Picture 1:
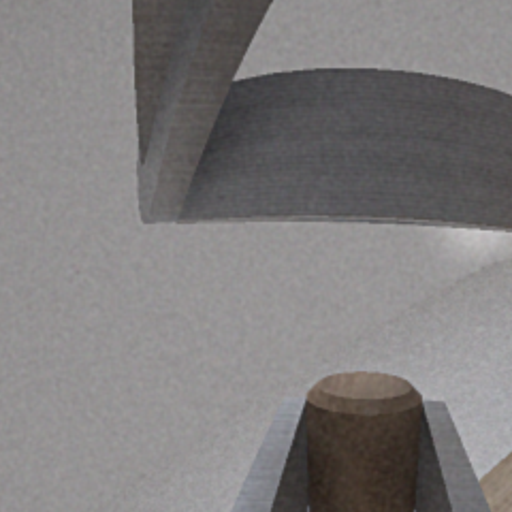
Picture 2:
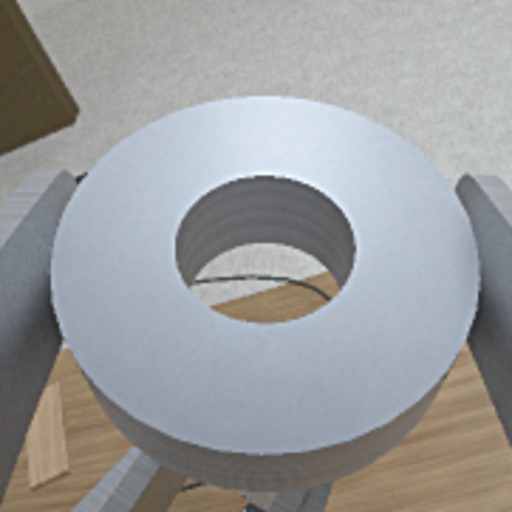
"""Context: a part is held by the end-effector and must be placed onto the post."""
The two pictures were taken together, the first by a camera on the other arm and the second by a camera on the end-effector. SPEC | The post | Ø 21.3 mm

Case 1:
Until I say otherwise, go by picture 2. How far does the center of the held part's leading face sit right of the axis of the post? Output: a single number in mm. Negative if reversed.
-4.2

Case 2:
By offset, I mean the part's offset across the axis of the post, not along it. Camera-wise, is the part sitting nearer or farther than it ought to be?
nearer

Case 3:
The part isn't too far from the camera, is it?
No, it isn't.

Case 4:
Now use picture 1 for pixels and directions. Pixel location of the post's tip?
[364, 384]

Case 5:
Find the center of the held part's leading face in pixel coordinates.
[361, 221]

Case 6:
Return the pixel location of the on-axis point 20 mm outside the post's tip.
[368, 273]

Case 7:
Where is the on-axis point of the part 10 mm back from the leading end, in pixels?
[364, 159]

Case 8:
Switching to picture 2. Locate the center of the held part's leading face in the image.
[265, 307]

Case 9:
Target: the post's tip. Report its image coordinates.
[288, 365]

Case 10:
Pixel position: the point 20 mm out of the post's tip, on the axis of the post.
[291, 312]

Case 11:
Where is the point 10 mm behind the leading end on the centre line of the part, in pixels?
[265, 271]

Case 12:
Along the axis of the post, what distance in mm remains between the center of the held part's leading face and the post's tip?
29.0 mm

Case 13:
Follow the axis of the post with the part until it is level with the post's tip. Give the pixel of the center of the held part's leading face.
[265, 385]

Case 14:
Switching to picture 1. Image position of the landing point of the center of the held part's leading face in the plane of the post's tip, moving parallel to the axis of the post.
[355, 394]

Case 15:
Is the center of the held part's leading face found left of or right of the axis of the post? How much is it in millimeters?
1.6 mm left
